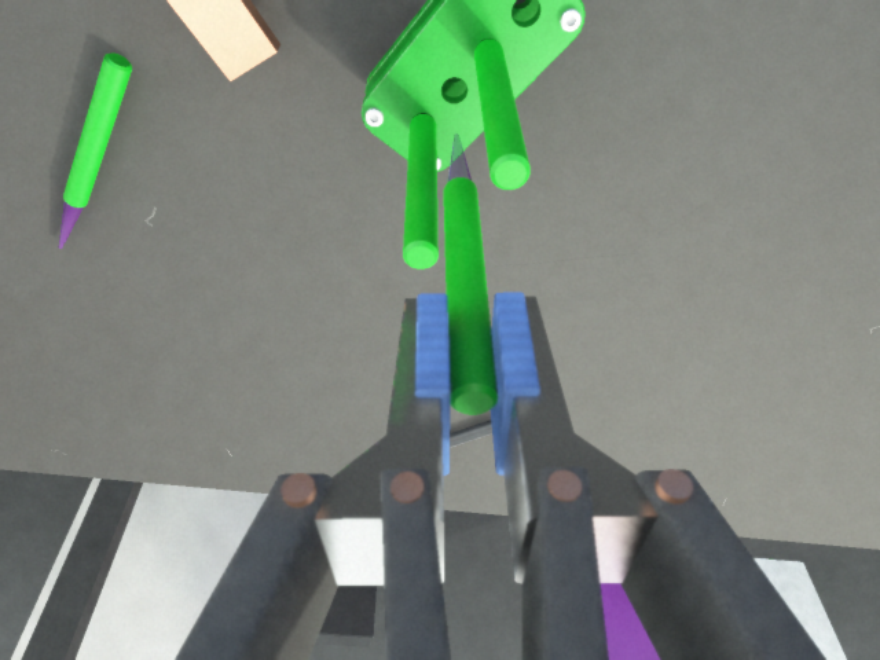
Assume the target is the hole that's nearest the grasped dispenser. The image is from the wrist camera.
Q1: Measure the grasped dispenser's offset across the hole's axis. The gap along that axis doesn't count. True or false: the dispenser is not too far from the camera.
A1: False
